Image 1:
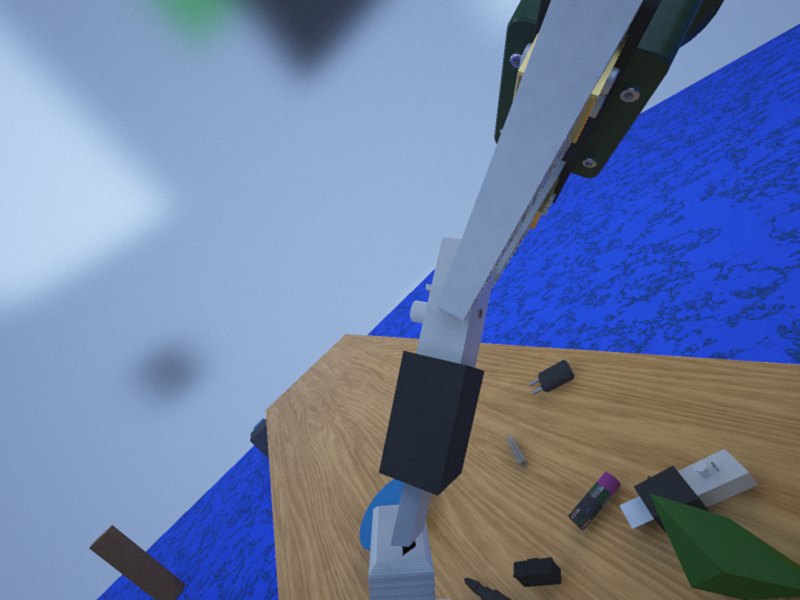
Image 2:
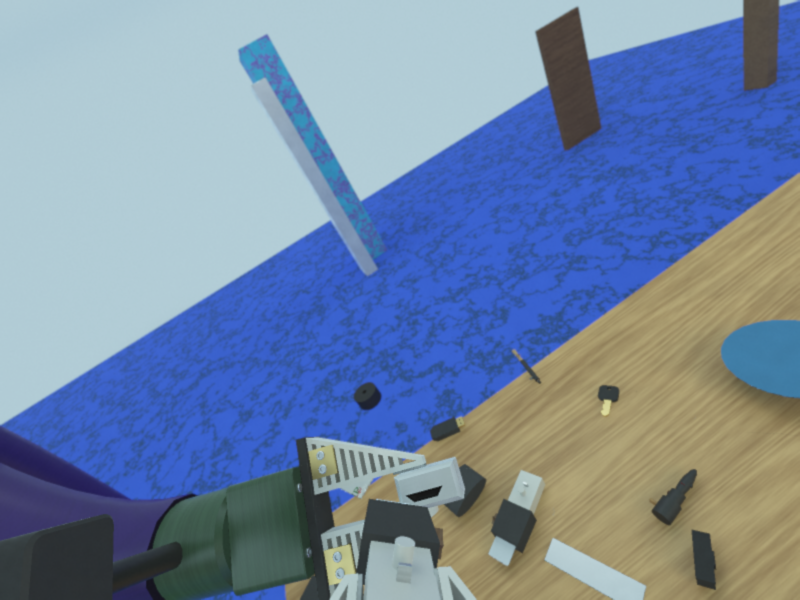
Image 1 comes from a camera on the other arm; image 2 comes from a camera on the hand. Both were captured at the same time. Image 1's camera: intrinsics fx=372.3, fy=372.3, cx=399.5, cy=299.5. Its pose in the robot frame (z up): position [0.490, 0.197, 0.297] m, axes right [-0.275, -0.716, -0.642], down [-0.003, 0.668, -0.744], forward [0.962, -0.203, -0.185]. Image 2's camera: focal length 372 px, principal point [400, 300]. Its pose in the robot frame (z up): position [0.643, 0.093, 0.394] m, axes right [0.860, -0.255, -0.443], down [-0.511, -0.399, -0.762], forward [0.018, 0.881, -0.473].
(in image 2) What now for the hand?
Tilt the grasped piece's back end 12.2° left and 13.1° up in the image, pivoting on its tip. Twist it 24.5° counterclockwise, as seen from its back end. Move the grasped piece 14 mm right and 4 mm up in the image. Then guide it straight in.
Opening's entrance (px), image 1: [408, 533]
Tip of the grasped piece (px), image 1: [410, 535]
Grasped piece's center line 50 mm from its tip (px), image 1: [447, 361]
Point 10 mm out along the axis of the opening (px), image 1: [406, 502]
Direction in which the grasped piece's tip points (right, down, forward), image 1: [-0.23, 0.96, -0.14]
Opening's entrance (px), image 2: [424, 494]
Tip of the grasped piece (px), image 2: [394, 505]
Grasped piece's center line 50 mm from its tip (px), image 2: [397, 563]
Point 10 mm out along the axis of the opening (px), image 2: [422, 497]
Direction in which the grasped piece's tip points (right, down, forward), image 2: [-0.04, 0.12, 0.99]
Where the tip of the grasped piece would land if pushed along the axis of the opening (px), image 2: [397, 502]
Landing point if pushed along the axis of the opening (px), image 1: [411, 567]
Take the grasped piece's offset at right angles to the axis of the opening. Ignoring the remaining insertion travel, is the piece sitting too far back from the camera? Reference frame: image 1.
No.
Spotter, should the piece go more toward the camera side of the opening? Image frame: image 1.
No
